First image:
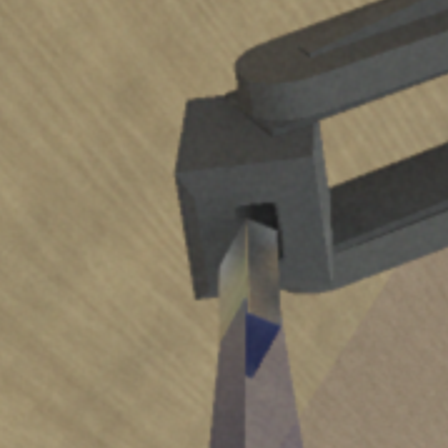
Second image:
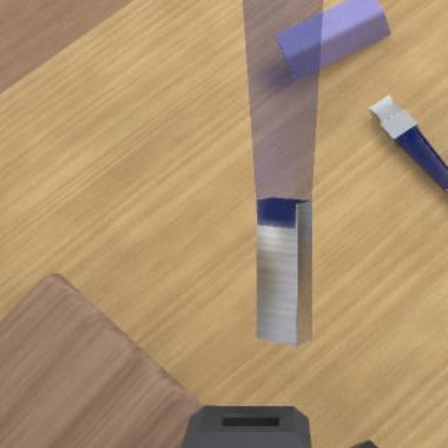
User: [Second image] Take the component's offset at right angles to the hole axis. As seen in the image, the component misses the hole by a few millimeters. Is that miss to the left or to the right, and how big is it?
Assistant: To the right, 4.1 mm
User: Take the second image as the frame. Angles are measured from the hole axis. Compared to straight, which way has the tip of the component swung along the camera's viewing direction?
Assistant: Away from the camera
